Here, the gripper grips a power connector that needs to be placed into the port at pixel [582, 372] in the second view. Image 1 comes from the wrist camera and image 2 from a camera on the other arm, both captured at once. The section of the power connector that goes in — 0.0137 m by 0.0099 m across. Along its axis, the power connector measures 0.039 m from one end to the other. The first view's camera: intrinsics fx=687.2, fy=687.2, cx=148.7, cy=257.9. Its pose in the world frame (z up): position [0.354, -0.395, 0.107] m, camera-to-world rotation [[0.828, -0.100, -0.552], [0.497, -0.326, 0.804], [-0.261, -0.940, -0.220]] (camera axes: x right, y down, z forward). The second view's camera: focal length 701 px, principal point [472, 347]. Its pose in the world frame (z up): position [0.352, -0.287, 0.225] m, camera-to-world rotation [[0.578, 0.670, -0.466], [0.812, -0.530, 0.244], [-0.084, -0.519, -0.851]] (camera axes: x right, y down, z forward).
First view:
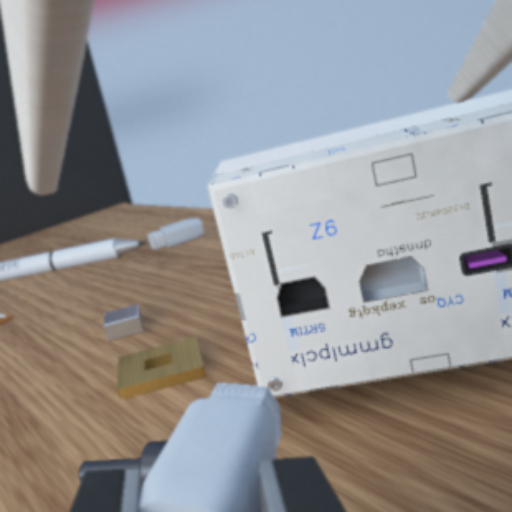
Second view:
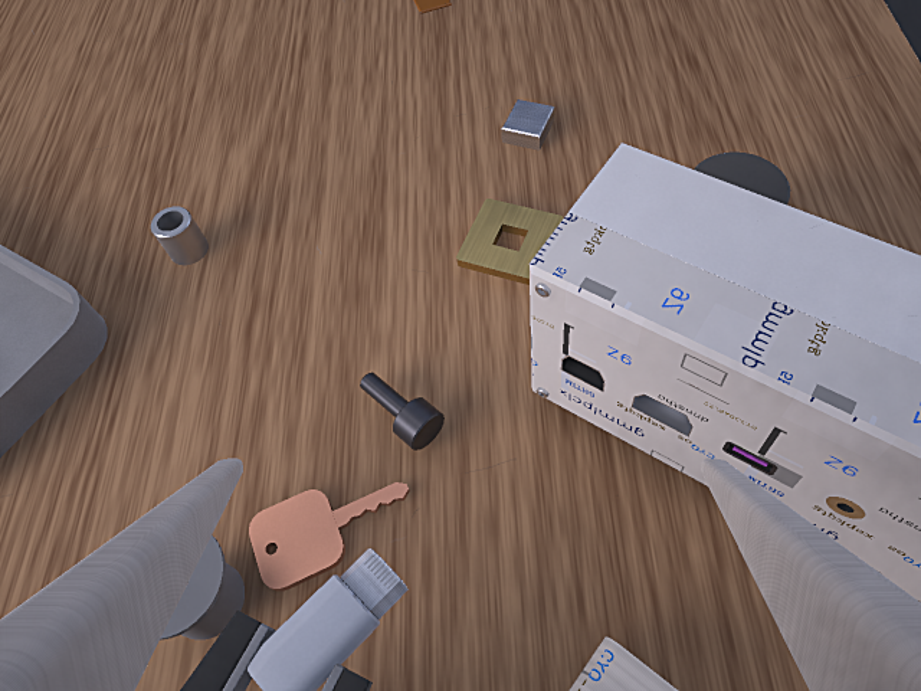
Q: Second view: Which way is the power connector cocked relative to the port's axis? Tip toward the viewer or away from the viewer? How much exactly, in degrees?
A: 2° toward
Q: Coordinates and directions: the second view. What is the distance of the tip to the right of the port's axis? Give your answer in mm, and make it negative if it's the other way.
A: -13.4
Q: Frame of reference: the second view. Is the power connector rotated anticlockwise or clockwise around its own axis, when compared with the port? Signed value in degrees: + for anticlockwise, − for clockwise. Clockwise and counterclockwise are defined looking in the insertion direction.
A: -10
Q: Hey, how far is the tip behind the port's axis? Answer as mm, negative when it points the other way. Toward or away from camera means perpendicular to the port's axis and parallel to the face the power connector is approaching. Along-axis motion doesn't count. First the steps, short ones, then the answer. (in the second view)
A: The second view: tip at [388, 567], port at [582, 372]
The first view: tip at [244, 407], port at [301, 296]
Let g be the gap along the axis, d the offset away from the second view's camera, and s the offset to the right in the second view
s ≈ -13.4 mm
In the second view it looks 68.3 mm out along the axis: 0.89 g + 0.45 d + 0.02 s = 68.3
In the first view it looks 20.0 mm out along the axis: 0.32 g + 0.94 d + 0.14 s = 20.0
Solving: g = 78.8 mm, d = -3.6 mm
Final answer: -3.6
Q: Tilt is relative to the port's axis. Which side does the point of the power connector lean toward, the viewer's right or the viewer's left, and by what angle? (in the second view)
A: The viewer's right, 10°
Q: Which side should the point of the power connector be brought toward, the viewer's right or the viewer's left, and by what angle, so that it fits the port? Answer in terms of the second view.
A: The viewer's left, 10°
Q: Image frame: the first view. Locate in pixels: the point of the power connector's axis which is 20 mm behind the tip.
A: [217, 467]
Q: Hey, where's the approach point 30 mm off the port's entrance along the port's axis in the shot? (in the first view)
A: [305, 334]
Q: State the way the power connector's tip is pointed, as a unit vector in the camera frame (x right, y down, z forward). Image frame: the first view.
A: [0.34, -0.30, 0.89]
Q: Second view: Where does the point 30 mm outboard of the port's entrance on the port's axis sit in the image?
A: [530, 451]
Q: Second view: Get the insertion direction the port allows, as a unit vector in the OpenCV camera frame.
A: [0.56, -0.73, 0.39]
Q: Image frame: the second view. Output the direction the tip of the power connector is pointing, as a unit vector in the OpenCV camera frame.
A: [0.70, -0.64, 0.33]
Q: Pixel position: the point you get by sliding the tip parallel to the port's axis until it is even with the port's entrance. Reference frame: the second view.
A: [548, 342]
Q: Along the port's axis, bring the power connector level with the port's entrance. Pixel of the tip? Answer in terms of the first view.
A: [256, 282]
